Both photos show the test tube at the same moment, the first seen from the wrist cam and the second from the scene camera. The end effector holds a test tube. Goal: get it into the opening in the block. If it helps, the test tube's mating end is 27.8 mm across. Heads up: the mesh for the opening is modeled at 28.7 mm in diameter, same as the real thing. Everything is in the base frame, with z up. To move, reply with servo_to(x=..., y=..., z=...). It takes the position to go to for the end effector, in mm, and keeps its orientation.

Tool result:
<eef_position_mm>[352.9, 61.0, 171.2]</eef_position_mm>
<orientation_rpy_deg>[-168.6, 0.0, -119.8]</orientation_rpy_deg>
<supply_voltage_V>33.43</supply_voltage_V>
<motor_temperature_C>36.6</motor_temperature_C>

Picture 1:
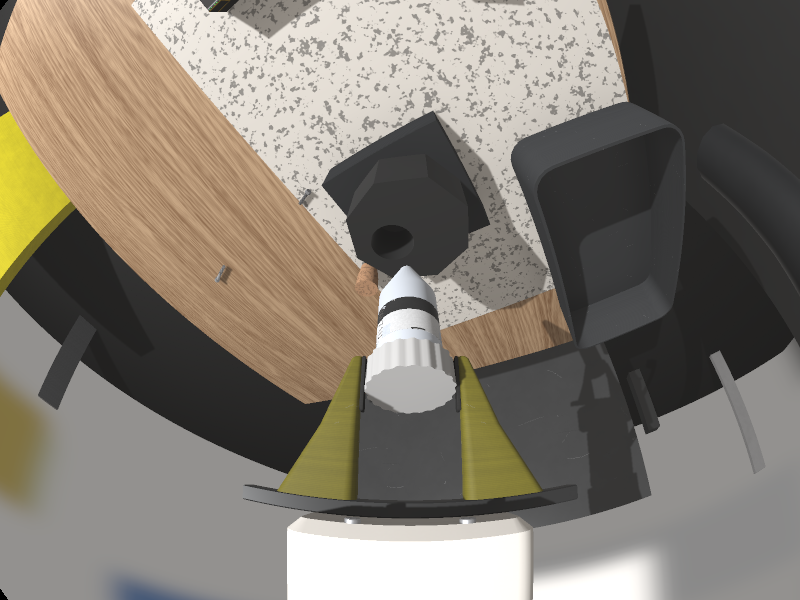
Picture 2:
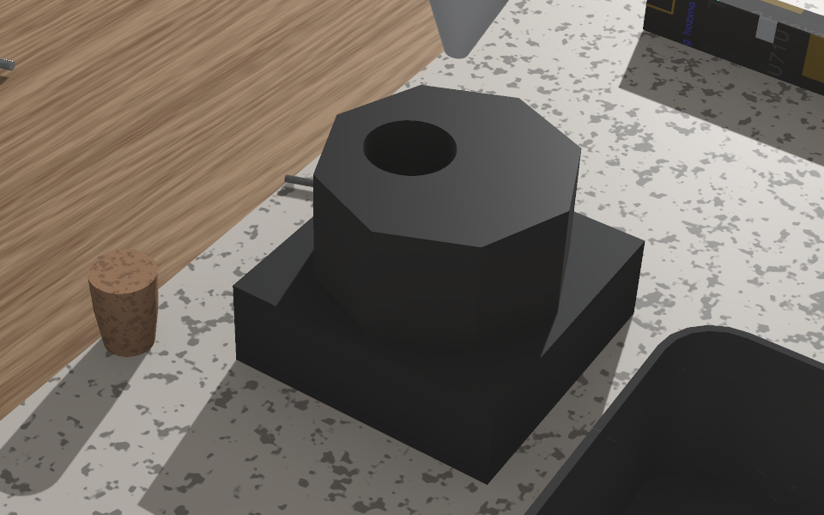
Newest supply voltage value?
33.43 V
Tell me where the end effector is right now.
[352.9, 61.0, 171.2]
